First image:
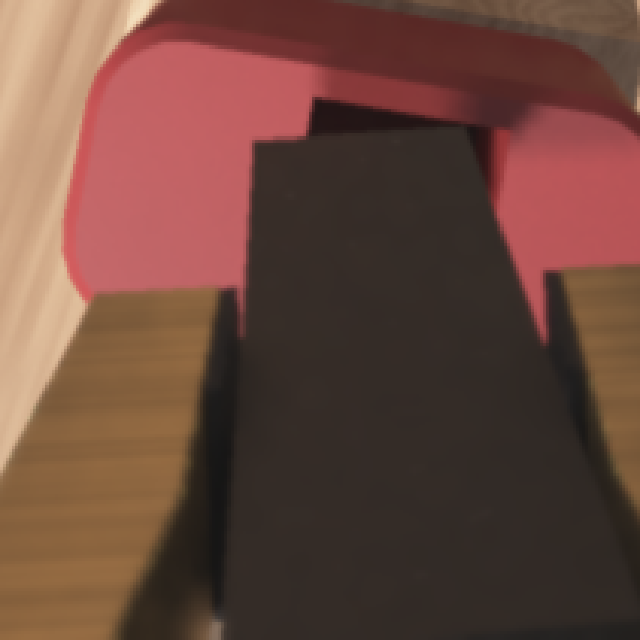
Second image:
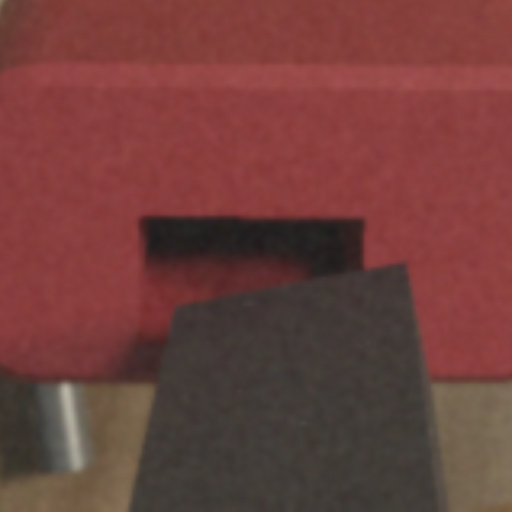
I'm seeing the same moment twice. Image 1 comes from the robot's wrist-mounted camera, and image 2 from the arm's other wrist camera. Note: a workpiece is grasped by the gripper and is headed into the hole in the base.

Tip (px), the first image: (361, 196)
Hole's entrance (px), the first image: (401, 175)
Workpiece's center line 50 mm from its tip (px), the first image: (394, 435)
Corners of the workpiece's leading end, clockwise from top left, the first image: (252, 140), (464, 126), (469, 251), (257, 266)
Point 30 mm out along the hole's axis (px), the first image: (407, 253)
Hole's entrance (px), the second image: (251, 280)
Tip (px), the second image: (303, 349)
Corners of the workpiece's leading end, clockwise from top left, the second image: (174, 305), (406, 261), (432, 394), (201, 437)
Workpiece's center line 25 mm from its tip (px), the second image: (299, 475)
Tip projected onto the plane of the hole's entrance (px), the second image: (296, 284)
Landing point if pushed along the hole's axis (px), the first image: (362, 164)

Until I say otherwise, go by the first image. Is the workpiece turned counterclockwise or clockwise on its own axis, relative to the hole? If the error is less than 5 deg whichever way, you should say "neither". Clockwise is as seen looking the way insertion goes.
Counterclockwise

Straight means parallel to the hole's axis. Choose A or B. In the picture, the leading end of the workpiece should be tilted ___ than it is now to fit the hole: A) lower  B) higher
A

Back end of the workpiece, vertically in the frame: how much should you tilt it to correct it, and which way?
4.9°, up

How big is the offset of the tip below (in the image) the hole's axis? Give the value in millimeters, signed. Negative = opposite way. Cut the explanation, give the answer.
-1

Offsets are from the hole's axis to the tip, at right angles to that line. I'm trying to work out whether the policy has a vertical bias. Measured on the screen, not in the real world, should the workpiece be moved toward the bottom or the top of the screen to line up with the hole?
Bottom

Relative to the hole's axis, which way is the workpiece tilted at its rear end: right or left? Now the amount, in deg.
Right, 3.0 deg

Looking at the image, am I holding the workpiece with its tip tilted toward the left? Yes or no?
Yes

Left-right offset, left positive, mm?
4 mm

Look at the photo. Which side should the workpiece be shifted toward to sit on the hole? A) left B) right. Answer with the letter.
B
